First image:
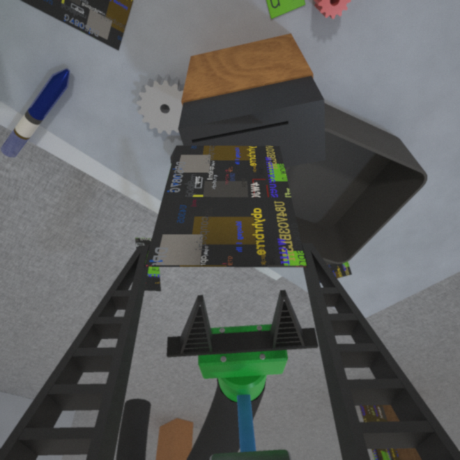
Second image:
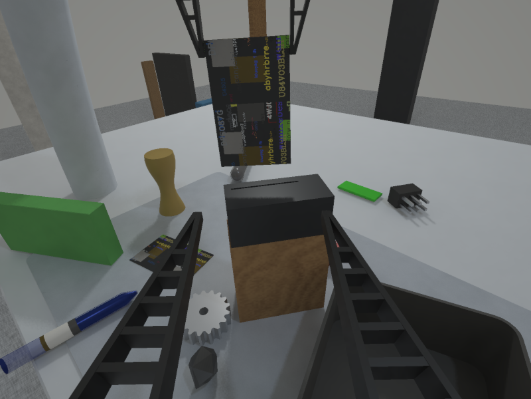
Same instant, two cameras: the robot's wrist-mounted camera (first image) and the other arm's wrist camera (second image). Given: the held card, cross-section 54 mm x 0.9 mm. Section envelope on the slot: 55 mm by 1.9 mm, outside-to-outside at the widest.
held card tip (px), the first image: (227, 146)
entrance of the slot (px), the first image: (239, 132)
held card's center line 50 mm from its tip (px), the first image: (226, 202)
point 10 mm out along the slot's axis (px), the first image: (240, 140)
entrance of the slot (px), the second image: (265, 185)
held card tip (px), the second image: (255, 165)
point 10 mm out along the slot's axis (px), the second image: (264, 174)
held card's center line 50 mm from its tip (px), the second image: (250, 97)
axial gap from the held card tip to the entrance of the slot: 17.3 mm
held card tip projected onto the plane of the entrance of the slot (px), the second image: (257, 184)
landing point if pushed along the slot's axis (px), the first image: (227, 130)

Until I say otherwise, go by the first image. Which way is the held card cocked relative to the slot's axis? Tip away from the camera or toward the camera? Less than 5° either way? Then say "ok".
ok

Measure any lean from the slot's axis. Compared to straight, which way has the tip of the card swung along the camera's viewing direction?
Away from the camera

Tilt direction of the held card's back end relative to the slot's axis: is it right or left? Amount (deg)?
left, 1°

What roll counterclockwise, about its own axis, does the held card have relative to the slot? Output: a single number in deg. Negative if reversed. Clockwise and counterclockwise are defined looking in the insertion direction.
-12

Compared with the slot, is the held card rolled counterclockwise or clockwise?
clockwise

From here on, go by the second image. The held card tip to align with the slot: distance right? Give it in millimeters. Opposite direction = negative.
6.5

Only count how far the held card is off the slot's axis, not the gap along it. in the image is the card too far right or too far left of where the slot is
too far left
